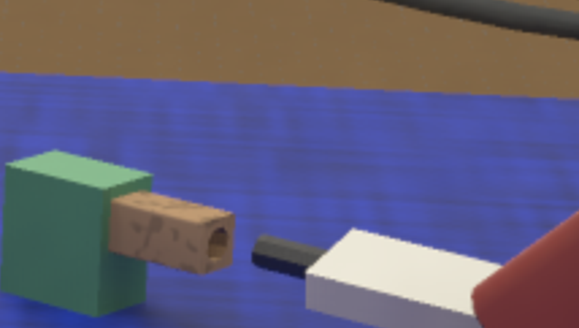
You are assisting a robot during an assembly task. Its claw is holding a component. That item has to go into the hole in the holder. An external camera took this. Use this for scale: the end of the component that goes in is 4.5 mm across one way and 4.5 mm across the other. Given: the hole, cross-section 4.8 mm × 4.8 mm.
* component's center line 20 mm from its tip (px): (388, 283)
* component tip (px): (259, 250)
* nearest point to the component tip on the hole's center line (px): (255, 253)
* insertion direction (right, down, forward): [-0.73, -0.21, 0.65]
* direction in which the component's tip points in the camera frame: [-0.80, -0.22, 0.56]
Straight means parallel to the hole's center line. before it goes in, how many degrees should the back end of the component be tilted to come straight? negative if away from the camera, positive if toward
+7°
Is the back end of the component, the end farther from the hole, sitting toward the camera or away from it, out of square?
Away from it
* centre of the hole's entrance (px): (217, 244)
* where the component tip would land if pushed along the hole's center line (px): (222, 241)
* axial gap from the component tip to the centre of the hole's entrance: 6.4 mm
